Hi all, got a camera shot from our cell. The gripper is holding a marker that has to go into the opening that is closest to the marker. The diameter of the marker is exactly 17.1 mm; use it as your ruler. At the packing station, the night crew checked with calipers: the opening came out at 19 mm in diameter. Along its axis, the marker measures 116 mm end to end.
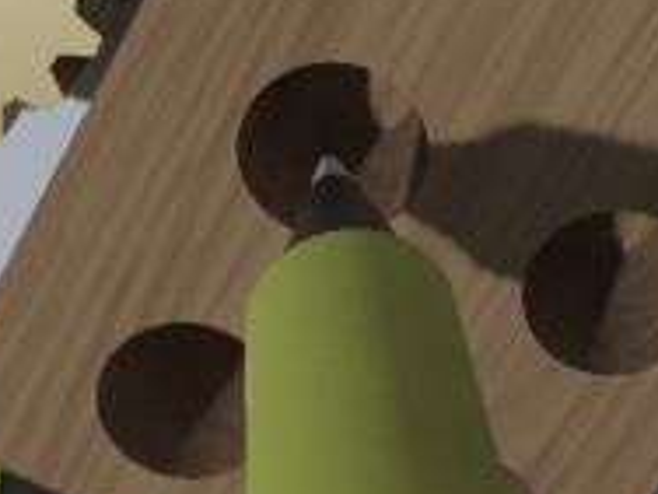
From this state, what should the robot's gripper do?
Swing the marker's tail end 7 degrees to the left, pivoting on its leading end. Move the marker 1.1 mm nearer to the camera. Then slide it straight in.
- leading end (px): [329, 163]
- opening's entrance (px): [332, 152]
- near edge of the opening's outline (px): [347, 63]
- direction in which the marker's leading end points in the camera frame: [-0.13, -0.34, 0.93]
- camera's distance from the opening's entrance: 15.2 cm

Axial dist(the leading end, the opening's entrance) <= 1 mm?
yes
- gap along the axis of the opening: 0.3 mm
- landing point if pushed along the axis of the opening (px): [329, 162]
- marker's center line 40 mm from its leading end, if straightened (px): [294, 382]
